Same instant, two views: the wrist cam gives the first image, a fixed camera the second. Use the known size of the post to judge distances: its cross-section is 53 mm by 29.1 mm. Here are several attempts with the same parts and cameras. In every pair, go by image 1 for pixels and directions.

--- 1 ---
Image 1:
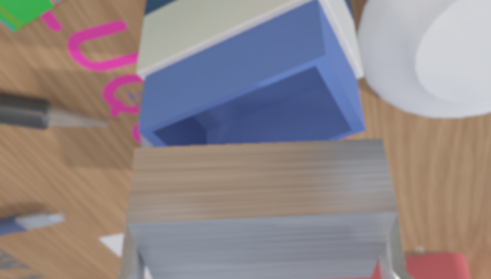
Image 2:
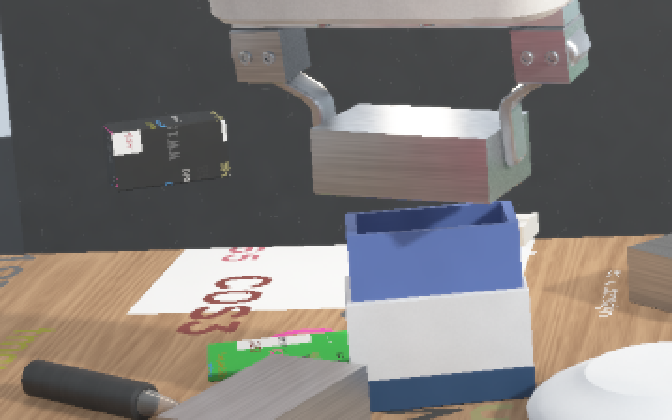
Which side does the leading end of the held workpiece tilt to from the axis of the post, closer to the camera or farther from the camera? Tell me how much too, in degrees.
Closer, 1°
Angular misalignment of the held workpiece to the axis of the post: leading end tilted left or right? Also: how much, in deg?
Left, 1°

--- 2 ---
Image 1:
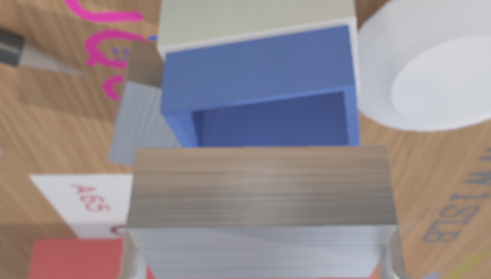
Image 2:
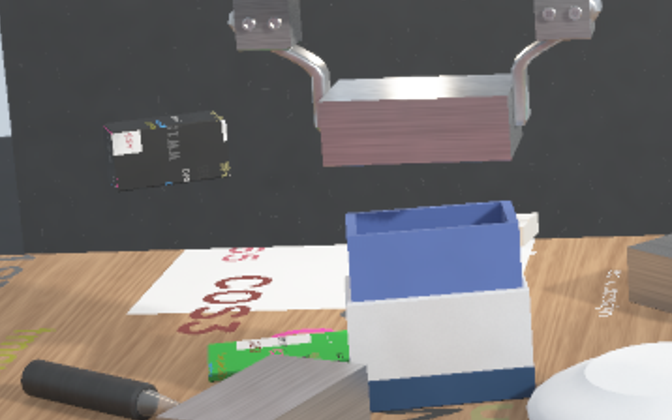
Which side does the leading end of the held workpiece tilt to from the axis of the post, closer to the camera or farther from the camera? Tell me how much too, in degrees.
0°
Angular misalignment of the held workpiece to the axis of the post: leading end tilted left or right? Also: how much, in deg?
0°
